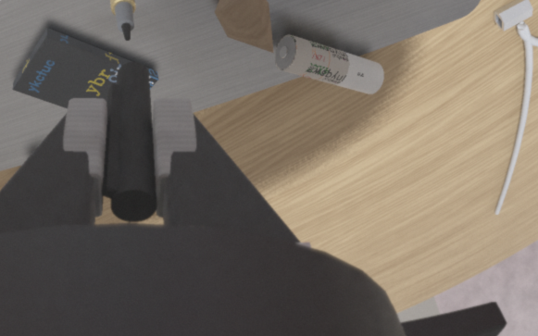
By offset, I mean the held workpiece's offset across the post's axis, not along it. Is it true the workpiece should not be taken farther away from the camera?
Yes

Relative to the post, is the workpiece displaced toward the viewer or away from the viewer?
Away from the viewer

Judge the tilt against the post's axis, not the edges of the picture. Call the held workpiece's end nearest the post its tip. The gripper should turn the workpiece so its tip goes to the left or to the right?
So the tip goes to the left.

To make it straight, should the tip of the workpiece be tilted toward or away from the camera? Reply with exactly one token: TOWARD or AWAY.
TOWARD

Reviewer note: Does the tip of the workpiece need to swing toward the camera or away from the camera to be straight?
The tip needs to swing 15.3° toward the camera.
